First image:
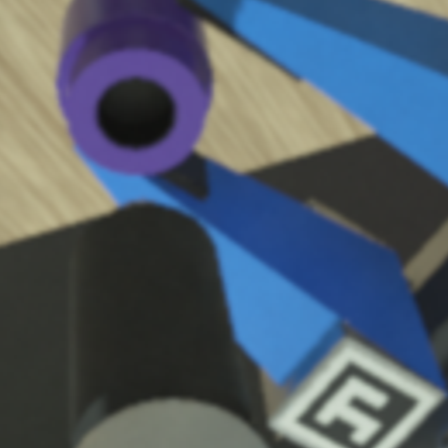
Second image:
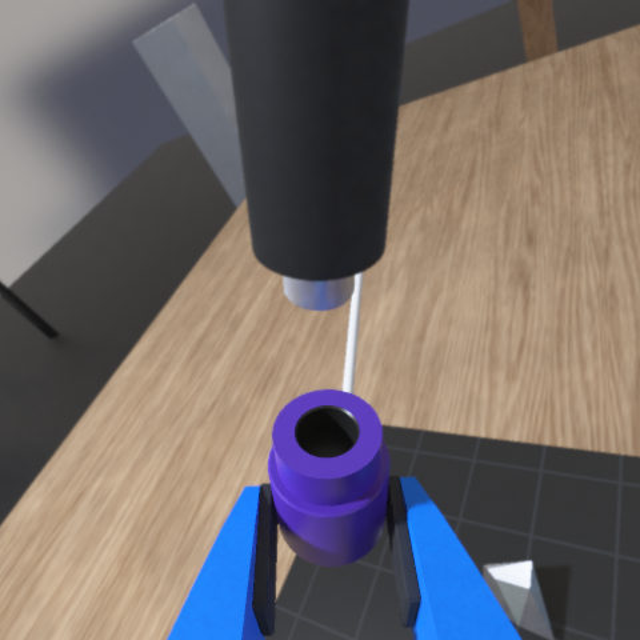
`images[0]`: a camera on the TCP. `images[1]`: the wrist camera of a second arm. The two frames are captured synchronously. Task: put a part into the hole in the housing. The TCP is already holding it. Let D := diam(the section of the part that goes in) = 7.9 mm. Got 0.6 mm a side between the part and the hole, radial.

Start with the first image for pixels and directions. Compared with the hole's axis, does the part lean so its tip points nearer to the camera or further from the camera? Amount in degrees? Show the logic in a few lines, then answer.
Tip at (141, 232)
20 mm back along its center line: (155, 360)
If it were straight, that would be at (145, 364)
The difference has a component of 2.9 px nearer to the camera
At about 9.92 px/mm, that's 2.9 / 9.92 = 0.3 mm
Its tail end leans asin(0.3 / 20) = 1° that way, so its tip points further from the camera
Answer: Further, 1°

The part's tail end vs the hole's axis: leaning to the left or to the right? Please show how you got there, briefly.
Tip at (141, 232)
20 mm back along its center line: (155, 360)
If it were straight, that would be at (145, 364)
The difference has a component of 9.5 px to the right
At about 12.25 px/mm, that's 9.5 / 12.25 = 0.8 mm
Its tail end leans asin(0.8 / 20) = 2° that way, so its tip points to the left
Answer: Right
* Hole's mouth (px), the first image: (136, 114)
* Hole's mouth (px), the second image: (327, 430)
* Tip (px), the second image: (319, 289)
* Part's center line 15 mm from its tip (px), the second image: (317, 156)
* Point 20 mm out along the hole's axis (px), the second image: (321, 326)
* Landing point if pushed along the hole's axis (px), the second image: (327, 431)
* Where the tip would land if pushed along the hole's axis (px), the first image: (137, 114)

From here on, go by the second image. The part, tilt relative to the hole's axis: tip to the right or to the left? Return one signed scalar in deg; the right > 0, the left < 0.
-2

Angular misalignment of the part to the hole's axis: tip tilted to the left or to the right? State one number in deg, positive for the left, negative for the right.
2
